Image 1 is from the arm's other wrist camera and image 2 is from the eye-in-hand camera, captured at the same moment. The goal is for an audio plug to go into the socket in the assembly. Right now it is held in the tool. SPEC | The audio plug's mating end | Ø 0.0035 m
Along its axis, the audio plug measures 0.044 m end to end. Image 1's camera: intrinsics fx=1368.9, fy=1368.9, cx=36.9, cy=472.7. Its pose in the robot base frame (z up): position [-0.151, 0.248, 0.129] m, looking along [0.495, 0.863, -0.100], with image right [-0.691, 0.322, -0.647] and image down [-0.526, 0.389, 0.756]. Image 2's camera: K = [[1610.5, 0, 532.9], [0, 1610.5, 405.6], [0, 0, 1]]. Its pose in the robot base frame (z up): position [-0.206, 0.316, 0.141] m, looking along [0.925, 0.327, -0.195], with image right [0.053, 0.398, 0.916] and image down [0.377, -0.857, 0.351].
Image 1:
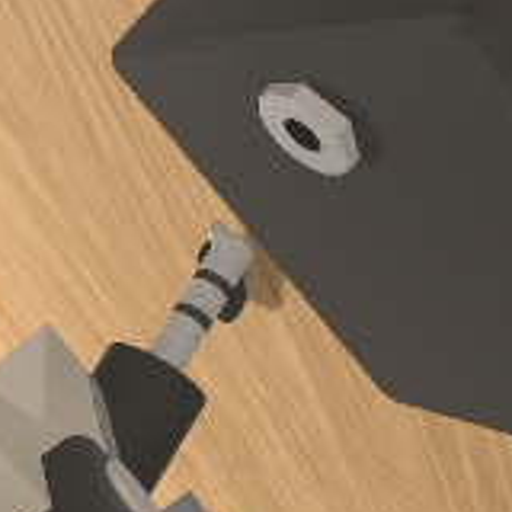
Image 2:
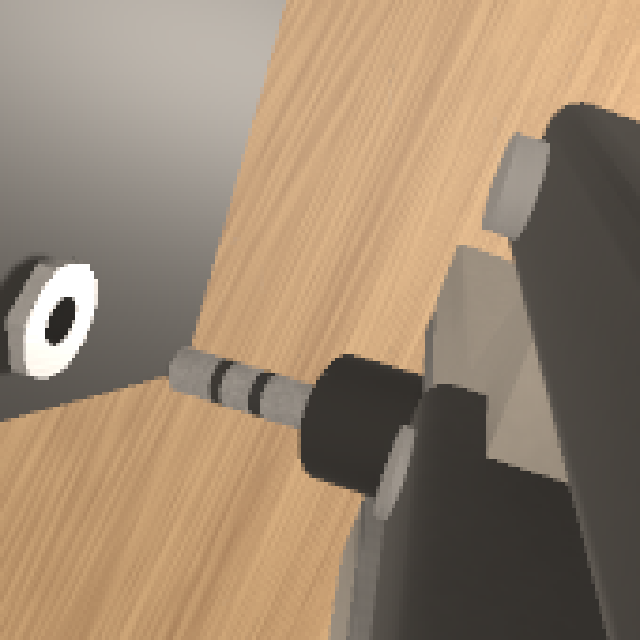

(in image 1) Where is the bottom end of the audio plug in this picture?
(239, 240)
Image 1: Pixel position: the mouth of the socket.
(302, 135)
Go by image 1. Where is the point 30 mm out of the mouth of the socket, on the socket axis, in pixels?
(85, 388)
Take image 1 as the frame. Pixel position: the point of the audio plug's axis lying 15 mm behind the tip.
(151, 384)
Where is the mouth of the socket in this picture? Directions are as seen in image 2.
(60, 320)
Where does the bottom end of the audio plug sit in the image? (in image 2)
(176, 367)
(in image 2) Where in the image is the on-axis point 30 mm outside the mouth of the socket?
(398, 455)
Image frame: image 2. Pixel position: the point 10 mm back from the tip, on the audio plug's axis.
(287, 401)
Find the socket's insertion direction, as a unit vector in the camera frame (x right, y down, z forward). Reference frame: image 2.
[-0.92, -0.35, 0.20]
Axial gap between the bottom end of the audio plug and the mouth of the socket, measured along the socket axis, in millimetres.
11.7 mm
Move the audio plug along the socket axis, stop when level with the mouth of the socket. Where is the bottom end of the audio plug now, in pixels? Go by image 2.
(45, 315)
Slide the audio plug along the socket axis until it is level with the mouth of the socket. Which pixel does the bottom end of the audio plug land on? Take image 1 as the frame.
(323, 141)
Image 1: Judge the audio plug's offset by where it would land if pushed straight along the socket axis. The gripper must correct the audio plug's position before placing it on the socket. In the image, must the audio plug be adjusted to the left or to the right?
To the left
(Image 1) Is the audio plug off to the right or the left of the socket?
It's off to the right.
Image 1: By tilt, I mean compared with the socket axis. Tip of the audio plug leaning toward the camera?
No
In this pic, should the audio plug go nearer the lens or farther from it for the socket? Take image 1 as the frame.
Farther
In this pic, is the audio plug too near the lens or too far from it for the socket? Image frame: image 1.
Too near
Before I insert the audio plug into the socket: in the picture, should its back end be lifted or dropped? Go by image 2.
Dropped
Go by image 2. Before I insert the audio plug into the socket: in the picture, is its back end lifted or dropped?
Lifted
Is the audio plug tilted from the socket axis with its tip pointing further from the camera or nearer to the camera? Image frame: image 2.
further
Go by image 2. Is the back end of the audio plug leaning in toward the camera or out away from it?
toward
